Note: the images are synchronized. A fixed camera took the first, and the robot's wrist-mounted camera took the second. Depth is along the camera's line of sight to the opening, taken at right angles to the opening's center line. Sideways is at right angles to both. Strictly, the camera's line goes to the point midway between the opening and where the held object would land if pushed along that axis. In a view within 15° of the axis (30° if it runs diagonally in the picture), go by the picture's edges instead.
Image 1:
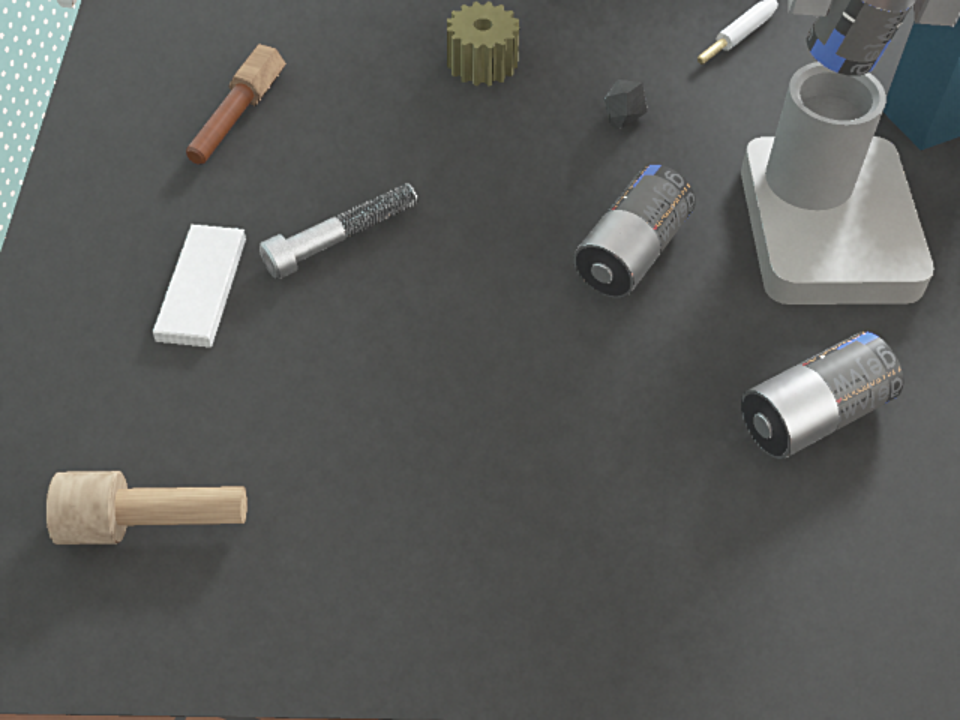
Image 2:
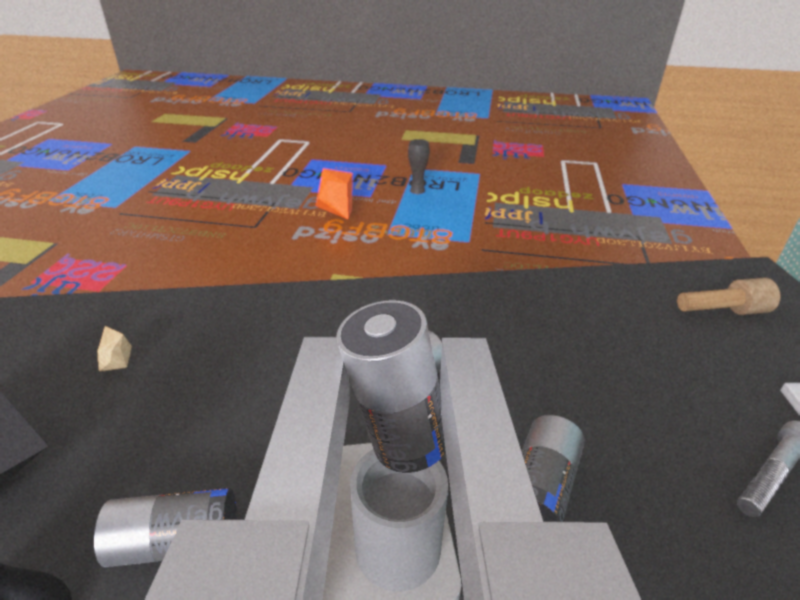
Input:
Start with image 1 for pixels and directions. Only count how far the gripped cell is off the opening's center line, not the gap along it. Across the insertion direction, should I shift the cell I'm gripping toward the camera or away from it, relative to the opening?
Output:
I should shift it away from the camera.
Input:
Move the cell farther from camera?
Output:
Yes
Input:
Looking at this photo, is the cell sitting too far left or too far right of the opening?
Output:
It's sitting too far left.
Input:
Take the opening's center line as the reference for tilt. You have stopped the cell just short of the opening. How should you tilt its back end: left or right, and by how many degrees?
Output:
Left, 11°
